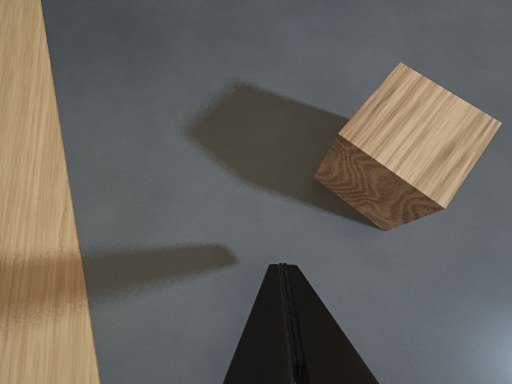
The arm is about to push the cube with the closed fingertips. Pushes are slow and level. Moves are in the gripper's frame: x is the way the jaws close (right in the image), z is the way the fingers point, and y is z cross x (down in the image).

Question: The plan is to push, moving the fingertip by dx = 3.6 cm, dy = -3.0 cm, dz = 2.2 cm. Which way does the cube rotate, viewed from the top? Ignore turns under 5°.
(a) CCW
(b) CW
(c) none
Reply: c

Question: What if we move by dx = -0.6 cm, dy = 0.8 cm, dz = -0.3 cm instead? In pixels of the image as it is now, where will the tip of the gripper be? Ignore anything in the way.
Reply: (266, 293)

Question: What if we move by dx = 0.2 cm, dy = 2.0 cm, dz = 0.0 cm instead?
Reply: (284, 313)

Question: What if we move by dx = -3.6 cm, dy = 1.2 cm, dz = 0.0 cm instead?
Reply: (189, 294)

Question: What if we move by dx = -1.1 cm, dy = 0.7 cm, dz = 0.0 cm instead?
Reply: (252, 285)
